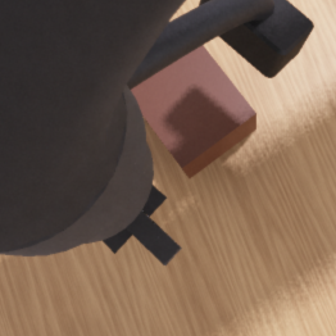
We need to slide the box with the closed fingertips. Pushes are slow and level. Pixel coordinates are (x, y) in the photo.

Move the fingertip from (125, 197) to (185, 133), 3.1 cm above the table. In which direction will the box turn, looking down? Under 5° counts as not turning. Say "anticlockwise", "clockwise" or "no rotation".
anticlockwise
